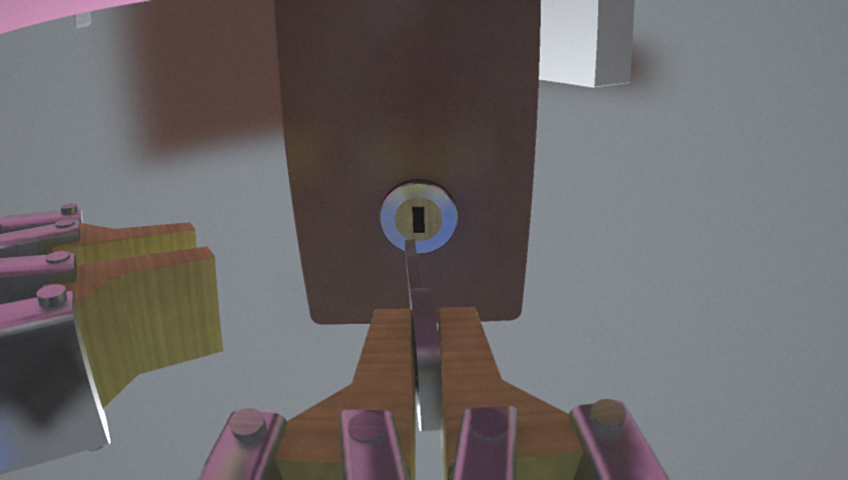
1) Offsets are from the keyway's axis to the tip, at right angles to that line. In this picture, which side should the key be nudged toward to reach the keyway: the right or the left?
It should be nudged toward the right.

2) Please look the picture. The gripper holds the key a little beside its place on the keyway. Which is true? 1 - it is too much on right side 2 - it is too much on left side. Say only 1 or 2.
2

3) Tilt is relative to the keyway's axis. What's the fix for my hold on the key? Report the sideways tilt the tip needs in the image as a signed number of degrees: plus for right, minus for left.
4°

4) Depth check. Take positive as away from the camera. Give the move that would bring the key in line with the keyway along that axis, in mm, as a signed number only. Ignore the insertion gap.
-2.9
